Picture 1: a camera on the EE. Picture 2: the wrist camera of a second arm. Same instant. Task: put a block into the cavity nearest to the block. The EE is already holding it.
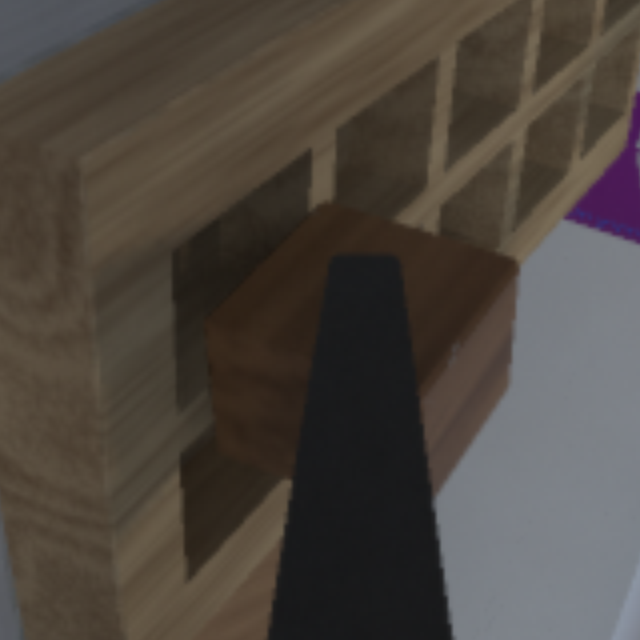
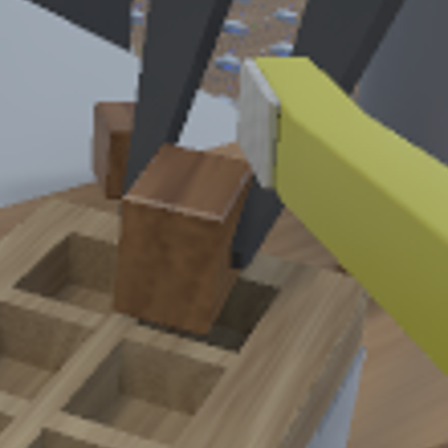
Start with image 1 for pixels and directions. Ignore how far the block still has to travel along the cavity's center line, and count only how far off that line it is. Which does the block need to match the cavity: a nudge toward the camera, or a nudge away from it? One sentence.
It needs a nudge toward the camera.
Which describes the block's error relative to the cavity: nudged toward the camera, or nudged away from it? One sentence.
It's nudged away from the camera.
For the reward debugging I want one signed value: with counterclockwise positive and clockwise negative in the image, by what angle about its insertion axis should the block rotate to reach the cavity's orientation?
-5°
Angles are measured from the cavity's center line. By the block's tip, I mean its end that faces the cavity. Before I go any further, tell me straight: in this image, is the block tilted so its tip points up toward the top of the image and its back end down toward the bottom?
No
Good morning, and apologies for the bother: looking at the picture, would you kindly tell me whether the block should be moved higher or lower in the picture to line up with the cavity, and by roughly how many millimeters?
Higher, by 3.6 mm
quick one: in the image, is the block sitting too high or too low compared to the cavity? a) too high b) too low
b
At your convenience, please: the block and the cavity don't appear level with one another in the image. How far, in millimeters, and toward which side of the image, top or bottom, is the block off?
Toward the bottom, 3.6 mm
